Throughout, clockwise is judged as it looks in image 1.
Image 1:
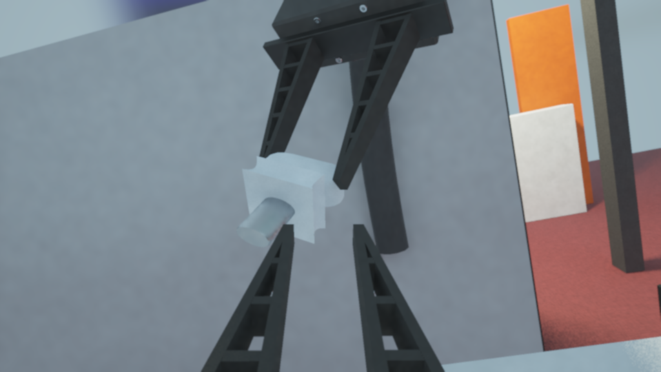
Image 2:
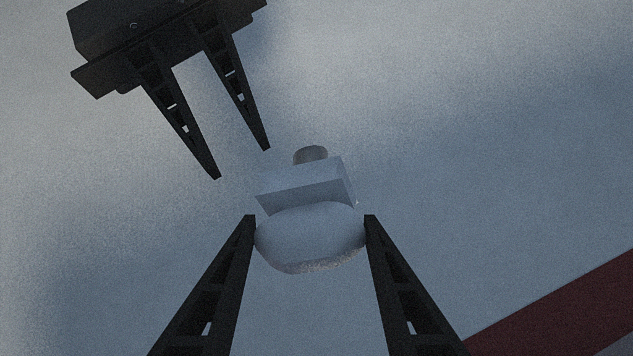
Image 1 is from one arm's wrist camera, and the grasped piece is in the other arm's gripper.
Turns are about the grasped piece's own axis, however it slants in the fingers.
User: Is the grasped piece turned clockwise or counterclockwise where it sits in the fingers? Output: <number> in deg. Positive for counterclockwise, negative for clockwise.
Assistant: -18
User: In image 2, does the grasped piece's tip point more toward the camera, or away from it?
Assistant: Away
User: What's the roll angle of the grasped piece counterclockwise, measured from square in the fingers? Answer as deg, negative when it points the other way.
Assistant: -18
